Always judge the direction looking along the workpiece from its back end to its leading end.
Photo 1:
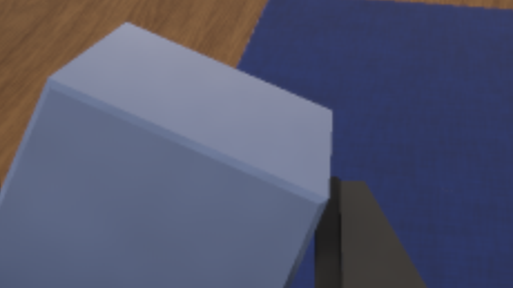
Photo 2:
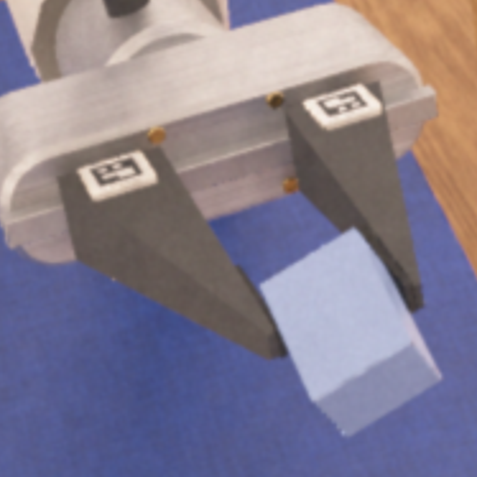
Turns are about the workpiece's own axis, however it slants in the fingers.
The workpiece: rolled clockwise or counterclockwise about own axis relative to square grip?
clockwise

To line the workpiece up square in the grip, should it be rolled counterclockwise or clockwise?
counterclockwise

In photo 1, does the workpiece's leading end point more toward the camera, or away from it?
away
